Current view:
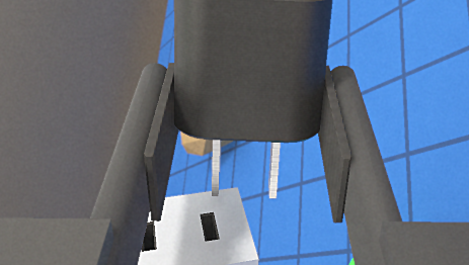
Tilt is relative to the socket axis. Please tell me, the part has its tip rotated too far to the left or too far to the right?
Too far to the left.

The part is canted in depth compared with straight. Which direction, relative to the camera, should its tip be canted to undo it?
Away from the camera

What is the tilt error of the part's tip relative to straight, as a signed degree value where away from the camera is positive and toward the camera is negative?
-10°

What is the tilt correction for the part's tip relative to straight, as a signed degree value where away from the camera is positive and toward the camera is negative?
+10°

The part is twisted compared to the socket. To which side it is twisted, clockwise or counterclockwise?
Clockwise

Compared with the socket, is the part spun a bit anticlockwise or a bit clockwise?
clockwise

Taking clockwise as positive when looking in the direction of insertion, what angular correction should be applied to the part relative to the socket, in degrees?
-13°

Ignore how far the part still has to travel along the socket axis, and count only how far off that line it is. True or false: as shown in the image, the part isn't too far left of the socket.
True

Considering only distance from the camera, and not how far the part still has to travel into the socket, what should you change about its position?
Move it closer to the camera
